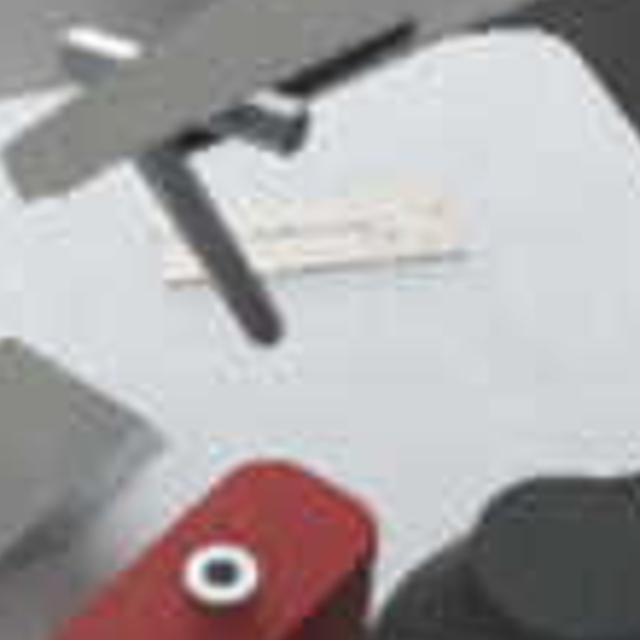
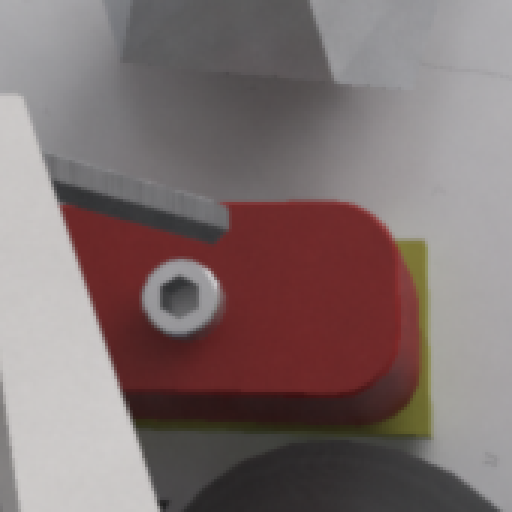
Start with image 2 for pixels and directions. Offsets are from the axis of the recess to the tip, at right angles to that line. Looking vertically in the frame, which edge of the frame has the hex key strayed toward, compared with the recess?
The top edge

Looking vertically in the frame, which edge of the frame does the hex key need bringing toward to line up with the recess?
The bottom edge

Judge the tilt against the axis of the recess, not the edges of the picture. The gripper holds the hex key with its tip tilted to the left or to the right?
The tip is tilted to the right.

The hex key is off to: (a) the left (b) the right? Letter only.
b

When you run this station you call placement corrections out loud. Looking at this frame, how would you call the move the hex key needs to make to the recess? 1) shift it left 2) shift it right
1

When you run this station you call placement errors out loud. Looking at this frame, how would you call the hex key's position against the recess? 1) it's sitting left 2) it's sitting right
2
